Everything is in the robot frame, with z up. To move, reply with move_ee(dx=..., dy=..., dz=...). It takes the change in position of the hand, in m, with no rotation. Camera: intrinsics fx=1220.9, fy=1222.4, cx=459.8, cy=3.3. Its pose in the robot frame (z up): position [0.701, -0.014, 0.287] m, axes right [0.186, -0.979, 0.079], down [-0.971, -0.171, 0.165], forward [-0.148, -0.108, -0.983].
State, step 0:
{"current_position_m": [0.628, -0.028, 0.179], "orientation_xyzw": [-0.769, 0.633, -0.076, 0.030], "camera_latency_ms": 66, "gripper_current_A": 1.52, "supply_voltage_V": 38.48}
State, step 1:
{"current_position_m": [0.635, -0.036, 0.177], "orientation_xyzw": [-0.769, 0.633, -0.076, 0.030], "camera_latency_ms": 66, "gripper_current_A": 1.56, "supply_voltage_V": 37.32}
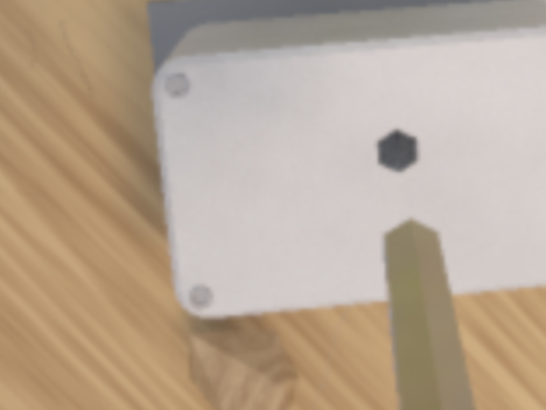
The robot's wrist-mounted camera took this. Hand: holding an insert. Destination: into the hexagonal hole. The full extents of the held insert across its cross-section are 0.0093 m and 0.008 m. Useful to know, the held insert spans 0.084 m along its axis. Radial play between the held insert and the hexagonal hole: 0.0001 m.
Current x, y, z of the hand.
[0.635, -0.036, 0.177]
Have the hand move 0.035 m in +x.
move_ee(dx=0.035, dy=0.000, dz=0.000)
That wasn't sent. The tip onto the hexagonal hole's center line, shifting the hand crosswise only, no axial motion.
move_ee(dx=-0.005, dy=-0.001, dz=0.000)
